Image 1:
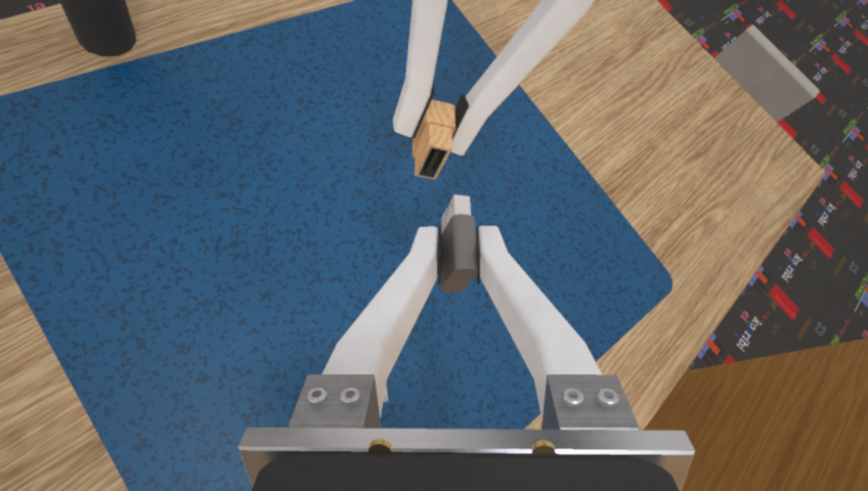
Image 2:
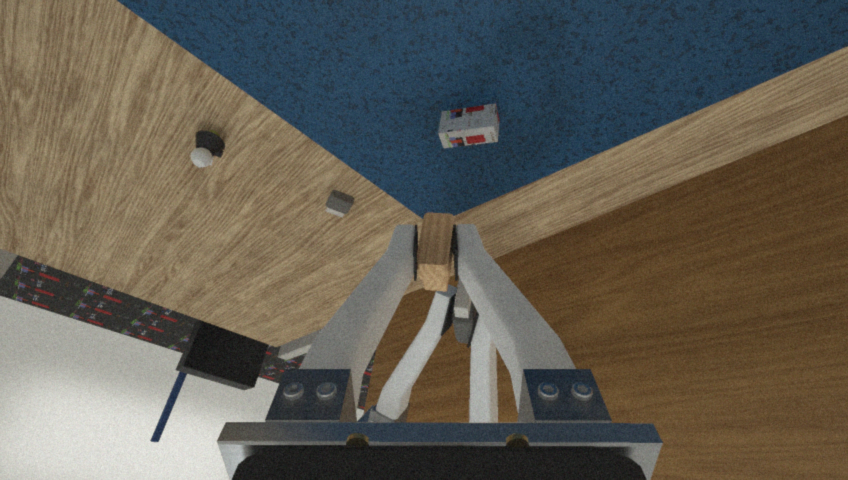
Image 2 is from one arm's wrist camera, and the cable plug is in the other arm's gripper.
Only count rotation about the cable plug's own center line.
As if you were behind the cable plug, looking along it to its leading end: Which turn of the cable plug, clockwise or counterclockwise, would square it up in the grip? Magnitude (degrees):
17.3° counterclockwise

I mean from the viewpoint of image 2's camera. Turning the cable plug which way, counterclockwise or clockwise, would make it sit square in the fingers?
clockwise

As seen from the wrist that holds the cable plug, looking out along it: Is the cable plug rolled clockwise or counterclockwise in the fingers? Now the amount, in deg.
17.3° clockwise
